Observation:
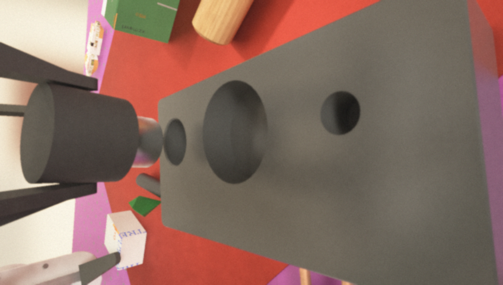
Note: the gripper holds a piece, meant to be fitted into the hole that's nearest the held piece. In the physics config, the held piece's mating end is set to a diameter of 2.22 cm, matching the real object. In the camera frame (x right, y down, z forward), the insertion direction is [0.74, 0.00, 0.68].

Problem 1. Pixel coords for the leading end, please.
[149, 142]
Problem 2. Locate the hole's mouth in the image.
[174, 142]
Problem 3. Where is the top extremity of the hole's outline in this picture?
[174, 119]
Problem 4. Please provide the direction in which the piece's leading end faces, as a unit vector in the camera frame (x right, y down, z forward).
[0.61, 0.09, 0.79]
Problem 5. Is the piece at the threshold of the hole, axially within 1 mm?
No
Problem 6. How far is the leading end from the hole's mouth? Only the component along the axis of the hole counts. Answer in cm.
1.36 cm
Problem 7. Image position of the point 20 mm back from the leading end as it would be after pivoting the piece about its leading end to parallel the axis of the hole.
[100, 142]
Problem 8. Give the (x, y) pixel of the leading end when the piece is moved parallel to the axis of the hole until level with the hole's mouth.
[176, 142]
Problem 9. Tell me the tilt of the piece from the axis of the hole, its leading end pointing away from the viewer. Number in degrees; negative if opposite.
10
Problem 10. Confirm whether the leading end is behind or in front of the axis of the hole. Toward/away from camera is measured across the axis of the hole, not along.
In front
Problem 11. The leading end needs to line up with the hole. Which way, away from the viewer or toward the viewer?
Away
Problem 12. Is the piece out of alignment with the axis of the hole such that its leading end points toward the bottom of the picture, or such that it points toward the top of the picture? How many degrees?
Down, 5°
